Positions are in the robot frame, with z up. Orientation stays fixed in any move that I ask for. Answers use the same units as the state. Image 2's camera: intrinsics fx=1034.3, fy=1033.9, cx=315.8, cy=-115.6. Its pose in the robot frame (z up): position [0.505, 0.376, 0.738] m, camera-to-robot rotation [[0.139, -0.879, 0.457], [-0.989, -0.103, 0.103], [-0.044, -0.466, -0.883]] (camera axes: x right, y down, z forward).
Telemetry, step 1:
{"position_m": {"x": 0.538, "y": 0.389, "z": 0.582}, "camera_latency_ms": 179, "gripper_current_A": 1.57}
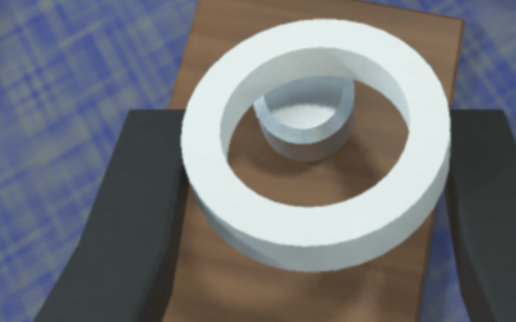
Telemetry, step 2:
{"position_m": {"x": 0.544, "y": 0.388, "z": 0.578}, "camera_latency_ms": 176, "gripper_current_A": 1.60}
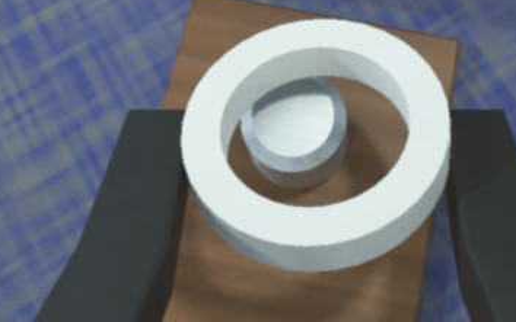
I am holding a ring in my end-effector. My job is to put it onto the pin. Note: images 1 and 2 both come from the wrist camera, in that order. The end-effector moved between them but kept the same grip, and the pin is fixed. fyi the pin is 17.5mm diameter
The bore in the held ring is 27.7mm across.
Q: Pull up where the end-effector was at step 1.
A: {"x": 0.538, "y": 0.389, "z": 0.582}
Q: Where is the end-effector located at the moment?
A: {"x": 0.544, "y": 0.388, "z": 0.578}
